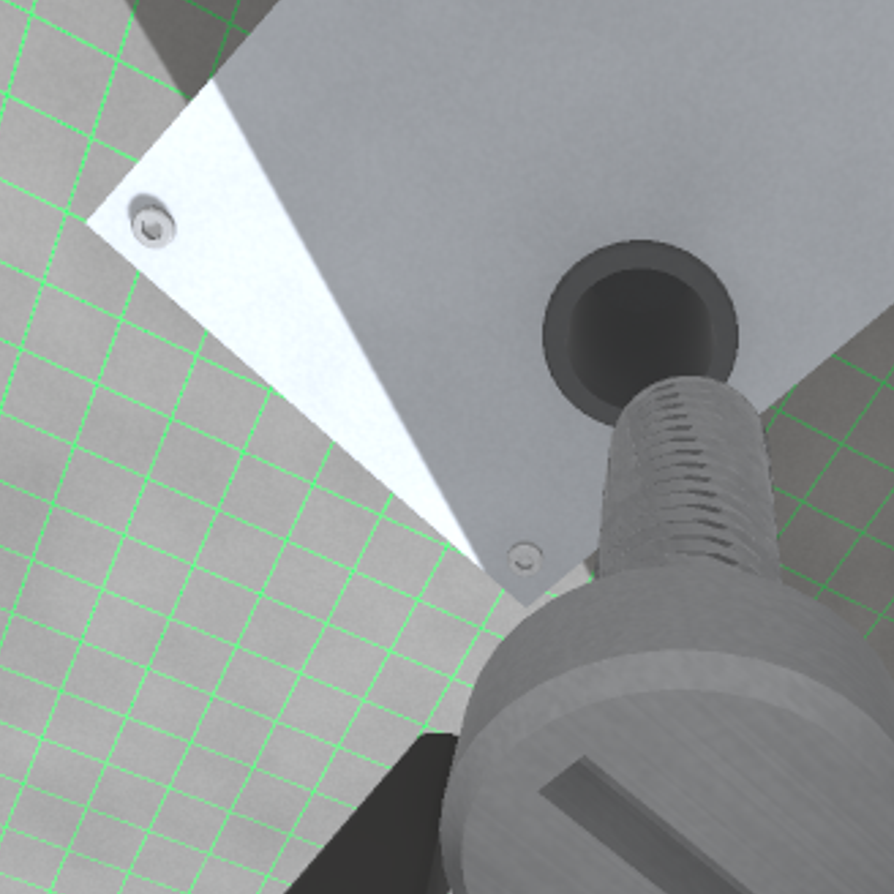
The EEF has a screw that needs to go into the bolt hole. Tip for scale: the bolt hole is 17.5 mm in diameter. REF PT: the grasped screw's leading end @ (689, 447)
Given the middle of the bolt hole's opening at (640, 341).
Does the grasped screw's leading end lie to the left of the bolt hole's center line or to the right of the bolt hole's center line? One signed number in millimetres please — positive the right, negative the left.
5

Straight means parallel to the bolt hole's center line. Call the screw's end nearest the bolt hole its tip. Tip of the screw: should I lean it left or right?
Left.

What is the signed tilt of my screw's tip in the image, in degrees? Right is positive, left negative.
2.2°

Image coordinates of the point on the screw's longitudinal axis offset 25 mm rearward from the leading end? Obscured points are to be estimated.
(687, 572)

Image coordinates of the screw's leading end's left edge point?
(617, 448)

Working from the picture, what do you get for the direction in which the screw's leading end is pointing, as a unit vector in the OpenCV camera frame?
[0.02, -0.53, 0.85]

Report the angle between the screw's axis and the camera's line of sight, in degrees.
24.7 degrees

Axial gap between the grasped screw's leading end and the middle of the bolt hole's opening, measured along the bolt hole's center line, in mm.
30 mm

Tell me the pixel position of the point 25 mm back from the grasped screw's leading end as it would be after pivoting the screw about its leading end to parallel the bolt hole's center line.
(699, 572)
